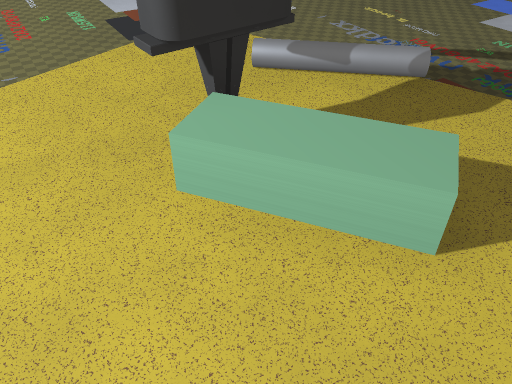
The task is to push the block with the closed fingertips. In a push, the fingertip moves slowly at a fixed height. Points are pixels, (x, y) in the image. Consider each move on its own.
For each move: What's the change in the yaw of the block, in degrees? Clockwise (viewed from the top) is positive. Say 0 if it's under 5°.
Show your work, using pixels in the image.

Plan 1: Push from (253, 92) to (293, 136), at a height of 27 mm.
Center of mass: (310, 163)
Looking along the push, its line passes 1 mm right of the center of mass.
The fingertip meets that side 43° from head-on, so it slides along it, and the force ends up right of the center of mass.
That turns it counterclockwise.
Answer: -12

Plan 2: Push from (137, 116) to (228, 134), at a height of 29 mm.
Center of mass: (310, 163)
Looking along the push, its line passes 1 mm left of the center of mass.
That leaves almost no lever to turn it.
Answer: 0

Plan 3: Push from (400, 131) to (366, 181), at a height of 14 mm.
Center of mass: (310, 163)
Looking along the push, its line passes 33 mm left of the center of mass.
Pushing on the left turns it clockwise.
Answer: 21
